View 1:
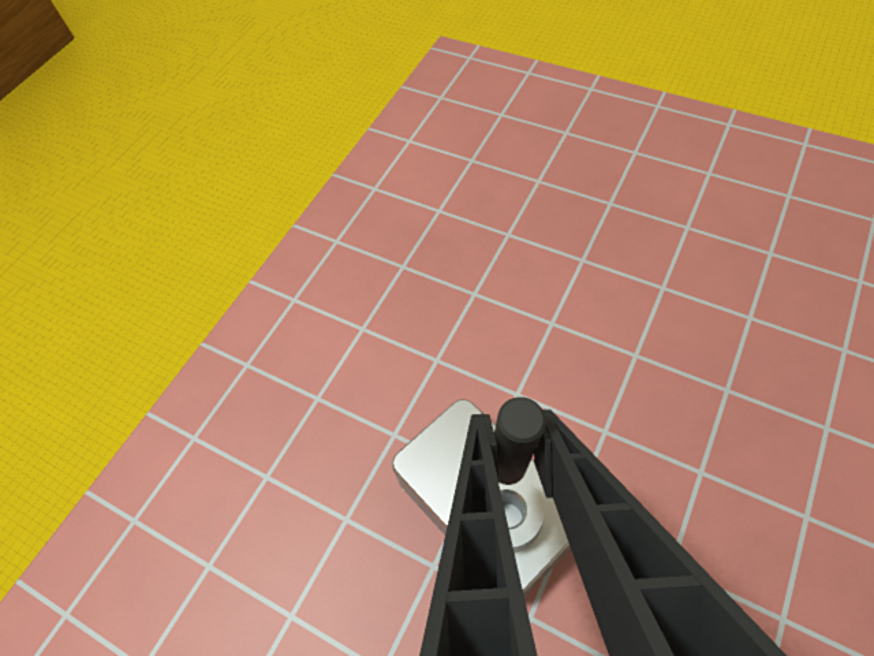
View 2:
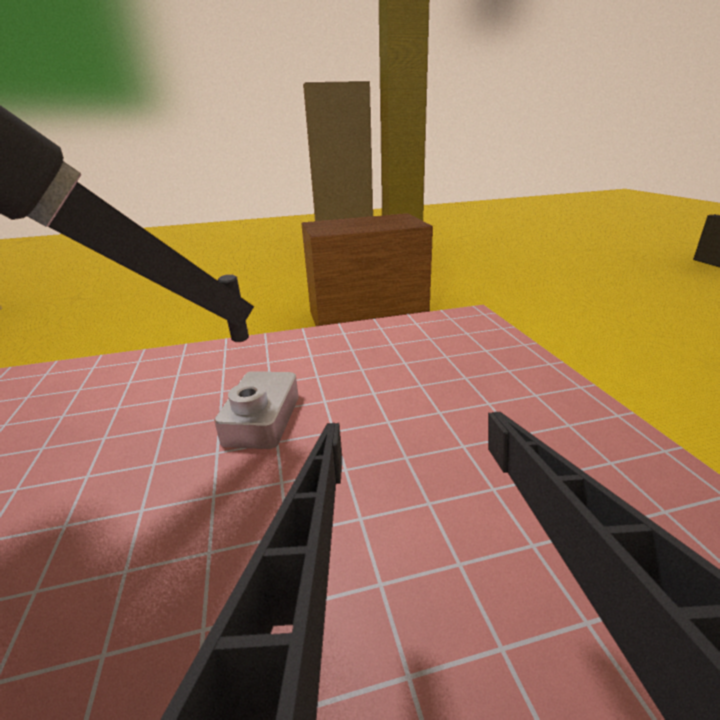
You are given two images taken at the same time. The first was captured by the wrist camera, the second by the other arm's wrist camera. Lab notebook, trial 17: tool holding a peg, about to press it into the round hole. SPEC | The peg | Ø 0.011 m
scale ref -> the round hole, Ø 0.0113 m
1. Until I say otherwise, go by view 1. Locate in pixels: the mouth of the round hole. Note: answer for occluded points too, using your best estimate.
(507, 509)
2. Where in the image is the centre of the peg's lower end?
(507, 466)
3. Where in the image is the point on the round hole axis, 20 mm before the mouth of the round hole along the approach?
(508, 492)
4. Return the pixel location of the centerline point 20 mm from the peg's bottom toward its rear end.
(513, 445)
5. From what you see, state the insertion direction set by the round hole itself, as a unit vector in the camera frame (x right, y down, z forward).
[0.08, 0.51, 0.86]
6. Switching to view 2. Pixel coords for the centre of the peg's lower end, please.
(240, 338)
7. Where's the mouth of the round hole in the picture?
(247, 391)
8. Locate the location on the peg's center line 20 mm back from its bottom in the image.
(234, 309)
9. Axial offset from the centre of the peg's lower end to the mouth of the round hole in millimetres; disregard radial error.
38 mm
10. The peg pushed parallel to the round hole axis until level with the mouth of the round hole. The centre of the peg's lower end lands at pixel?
(250, 389)
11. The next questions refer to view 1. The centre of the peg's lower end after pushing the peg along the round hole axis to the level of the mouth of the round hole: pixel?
(505, 501)
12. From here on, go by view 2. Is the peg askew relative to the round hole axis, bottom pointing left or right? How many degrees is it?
Right, 1.2°
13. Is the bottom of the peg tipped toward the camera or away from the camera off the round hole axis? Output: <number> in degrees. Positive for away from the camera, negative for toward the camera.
+4.4
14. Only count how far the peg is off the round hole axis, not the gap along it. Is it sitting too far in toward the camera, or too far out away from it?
Too far out away from it
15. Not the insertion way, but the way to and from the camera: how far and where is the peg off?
1 mm too far from the camera
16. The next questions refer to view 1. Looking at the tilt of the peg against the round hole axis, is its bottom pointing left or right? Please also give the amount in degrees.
Left, 3.6°
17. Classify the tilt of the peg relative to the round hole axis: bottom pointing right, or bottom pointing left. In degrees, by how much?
Left, 3.6°
